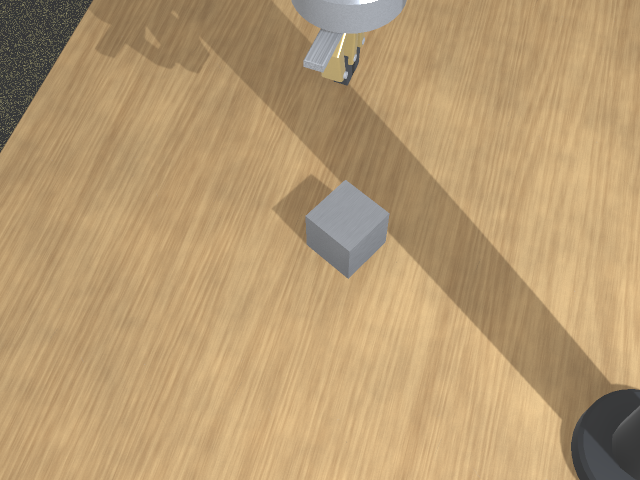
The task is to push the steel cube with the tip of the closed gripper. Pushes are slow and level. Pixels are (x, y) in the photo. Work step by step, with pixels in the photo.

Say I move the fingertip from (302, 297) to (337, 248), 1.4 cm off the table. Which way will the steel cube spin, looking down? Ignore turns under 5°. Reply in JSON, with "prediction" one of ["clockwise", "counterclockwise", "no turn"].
Center of mass: (346, 229)
The line of the push goes through the center of mass.
That leaves almost no lever to turn it.
Answer: {"prediction": "no turn"}
